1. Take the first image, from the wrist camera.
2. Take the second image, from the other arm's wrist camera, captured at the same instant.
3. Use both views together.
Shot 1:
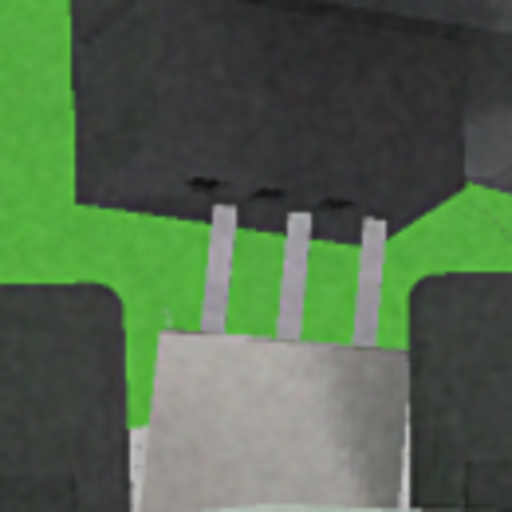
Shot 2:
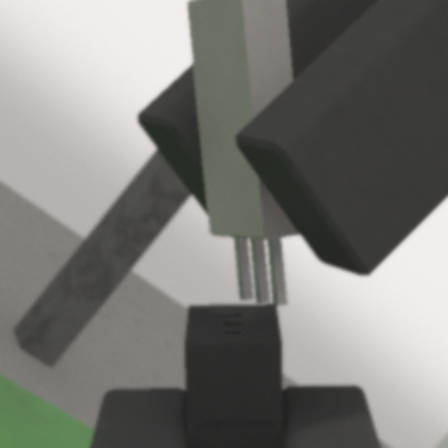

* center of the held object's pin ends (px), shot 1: (300, 216)
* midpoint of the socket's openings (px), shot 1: (271, 196)
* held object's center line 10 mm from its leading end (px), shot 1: (279, 422)
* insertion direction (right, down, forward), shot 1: [-0.04, -0.94, 0.34]
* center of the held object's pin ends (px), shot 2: (263, 302)
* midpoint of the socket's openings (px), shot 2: (233, 323)
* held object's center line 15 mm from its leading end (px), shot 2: (248, 147)
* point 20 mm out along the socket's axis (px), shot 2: (229, 117)
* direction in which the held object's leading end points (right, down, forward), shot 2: [0.09, 0.97, 0.21]
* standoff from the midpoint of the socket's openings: 2 mm
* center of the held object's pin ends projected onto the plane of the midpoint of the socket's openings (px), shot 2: (263, 322)
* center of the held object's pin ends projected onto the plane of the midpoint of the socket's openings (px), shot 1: (299, 175)

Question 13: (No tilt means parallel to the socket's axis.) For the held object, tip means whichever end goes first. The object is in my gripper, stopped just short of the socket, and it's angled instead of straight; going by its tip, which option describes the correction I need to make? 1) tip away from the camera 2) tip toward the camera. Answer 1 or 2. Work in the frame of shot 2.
1

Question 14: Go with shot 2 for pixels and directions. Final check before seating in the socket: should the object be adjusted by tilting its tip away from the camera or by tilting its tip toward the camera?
It should be adjusted by tilting its tip 5° away from the camera.

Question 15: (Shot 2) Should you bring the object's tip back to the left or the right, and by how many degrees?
The left, 5°

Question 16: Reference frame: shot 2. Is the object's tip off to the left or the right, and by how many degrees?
The right, 5°

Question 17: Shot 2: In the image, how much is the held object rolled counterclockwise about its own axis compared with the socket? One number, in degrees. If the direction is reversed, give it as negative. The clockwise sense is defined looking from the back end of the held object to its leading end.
27

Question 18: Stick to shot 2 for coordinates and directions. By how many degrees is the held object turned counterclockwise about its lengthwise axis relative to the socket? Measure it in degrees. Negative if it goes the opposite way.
27

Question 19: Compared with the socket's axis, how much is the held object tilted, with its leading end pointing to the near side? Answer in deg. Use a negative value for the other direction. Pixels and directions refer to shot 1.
2
